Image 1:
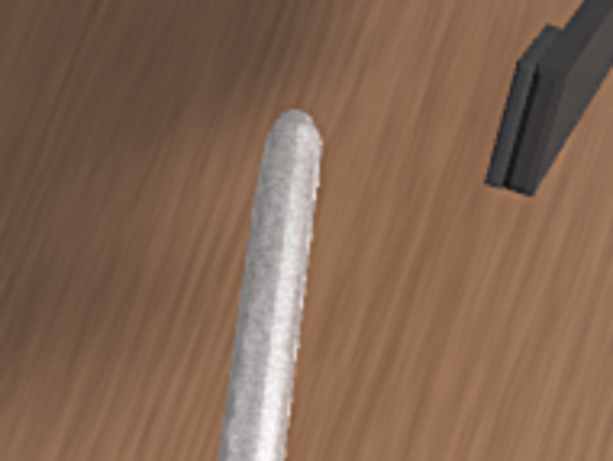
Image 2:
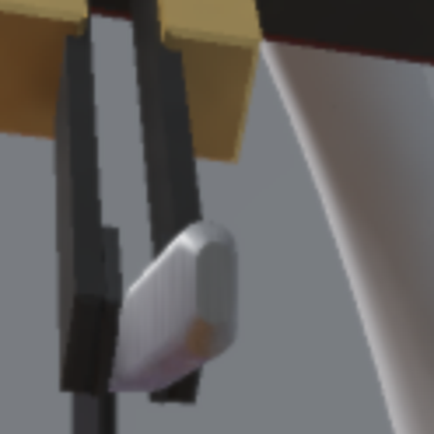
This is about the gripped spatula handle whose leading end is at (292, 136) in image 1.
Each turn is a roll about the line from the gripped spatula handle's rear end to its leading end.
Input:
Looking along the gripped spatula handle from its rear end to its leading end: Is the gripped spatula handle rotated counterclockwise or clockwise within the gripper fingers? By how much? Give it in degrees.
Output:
5° clockwise
